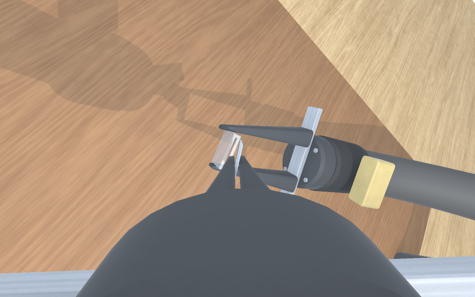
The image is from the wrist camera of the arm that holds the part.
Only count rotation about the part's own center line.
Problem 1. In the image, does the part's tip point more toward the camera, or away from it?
Away

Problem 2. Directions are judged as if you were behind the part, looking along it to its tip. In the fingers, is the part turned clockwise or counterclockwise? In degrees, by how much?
Clockwise, 15 degrees

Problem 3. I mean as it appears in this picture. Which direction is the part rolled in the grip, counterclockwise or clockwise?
Clockwise

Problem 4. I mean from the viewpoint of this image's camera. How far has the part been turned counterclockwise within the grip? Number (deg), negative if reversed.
-15

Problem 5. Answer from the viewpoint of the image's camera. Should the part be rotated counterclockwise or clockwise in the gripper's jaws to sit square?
Counterclockwise
